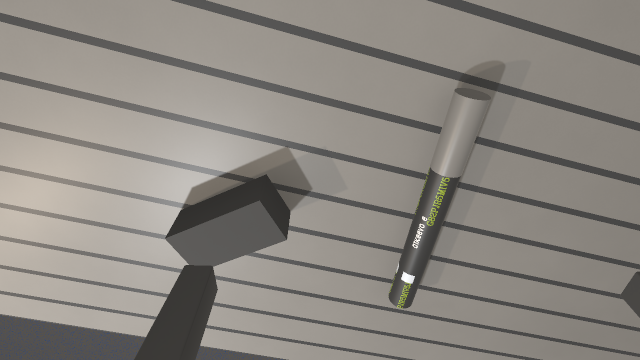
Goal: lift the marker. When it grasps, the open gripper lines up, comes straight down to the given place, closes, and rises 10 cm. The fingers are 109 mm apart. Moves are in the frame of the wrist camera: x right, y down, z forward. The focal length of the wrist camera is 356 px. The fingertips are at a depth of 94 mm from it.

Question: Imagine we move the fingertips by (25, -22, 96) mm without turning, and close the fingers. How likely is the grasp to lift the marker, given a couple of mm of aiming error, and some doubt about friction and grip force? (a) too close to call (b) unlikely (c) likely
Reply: c

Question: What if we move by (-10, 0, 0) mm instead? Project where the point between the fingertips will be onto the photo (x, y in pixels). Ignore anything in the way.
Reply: (384, 281)

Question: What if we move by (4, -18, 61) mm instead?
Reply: (389, 201)

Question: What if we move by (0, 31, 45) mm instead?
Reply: (388, 328)

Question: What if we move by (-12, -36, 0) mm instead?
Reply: (375, 143)
